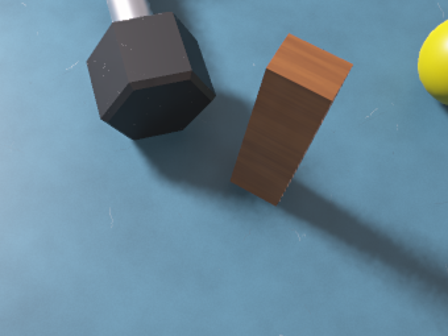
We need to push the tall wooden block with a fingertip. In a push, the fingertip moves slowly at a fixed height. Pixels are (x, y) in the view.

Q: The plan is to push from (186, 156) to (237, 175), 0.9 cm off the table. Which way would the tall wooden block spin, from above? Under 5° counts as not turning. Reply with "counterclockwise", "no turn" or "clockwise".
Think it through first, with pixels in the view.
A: In the view, it goes mostly right.
The center of mass is at (281, 132). Projected to the push's height, it's at (264, 172).
The push's line passes below the center of mass.
Pushing right, below the center of mass, turns it counterclockwise.
Answer: counterclockwise
